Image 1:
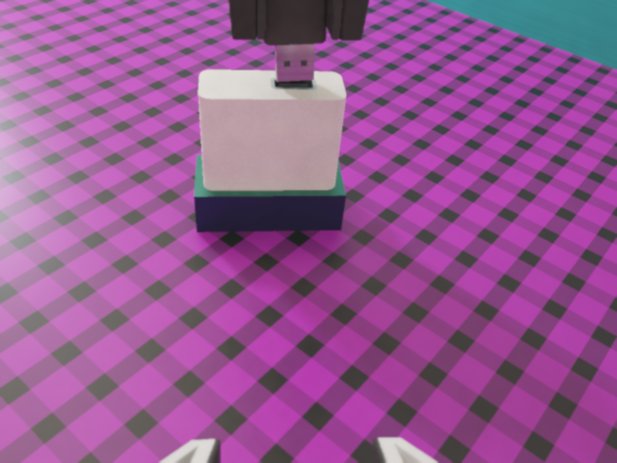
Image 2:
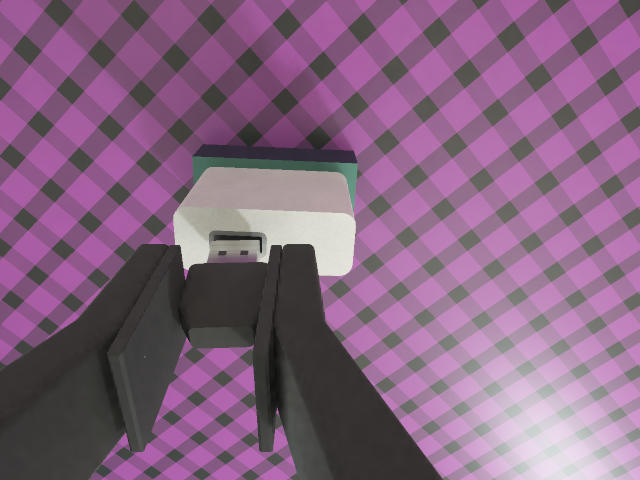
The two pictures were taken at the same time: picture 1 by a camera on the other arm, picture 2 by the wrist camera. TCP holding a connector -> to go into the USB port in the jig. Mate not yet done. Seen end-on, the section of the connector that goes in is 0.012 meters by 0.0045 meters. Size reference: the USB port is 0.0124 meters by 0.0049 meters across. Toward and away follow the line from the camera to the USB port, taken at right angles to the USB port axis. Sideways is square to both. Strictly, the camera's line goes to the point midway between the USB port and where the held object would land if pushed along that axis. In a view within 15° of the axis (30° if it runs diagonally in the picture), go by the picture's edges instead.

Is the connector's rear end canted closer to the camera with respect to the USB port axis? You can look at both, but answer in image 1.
no
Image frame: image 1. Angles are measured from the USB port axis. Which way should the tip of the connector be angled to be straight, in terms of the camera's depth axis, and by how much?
Away from the camera, 9°
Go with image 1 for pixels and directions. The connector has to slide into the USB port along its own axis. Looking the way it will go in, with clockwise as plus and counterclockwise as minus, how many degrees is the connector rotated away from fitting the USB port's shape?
-3°
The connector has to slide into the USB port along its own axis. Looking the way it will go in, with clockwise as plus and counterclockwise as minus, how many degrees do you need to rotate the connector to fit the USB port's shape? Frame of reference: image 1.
+3°
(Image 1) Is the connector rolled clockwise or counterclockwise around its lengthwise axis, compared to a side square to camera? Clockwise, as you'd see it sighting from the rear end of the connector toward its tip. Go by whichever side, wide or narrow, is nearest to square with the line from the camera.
counterclockwise
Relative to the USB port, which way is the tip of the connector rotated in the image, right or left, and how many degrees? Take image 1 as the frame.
Right, 4 degrees
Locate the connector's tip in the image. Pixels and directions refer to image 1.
(294, 78)
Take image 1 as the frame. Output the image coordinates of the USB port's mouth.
(293, 83)
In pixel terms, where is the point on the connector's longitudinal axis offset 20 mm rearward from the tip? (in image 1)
(294, 14)
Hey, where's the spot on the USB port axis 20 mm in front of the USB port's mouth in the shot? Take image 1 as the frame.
(297, 23)
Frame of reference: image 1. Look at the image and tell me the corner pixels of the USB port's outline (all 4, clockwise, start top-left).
(273, 79), (312, 80), (313, 87), (274, 87)
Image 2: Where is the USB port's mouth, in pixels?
(238, 244)
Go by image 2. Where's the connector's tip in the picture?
(236, 247)
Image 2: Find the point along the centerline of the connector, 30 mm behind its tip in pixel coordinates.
(222, 331)
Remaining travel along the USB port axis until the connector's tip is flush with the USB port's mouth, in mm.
2 mm
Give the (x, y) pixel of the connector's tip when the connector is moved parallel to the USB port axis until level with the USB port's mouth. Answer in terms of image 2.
(237, 244)
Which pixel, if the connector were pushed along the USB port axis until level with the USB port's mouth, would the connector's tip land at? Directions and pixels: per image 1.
(294, 83)
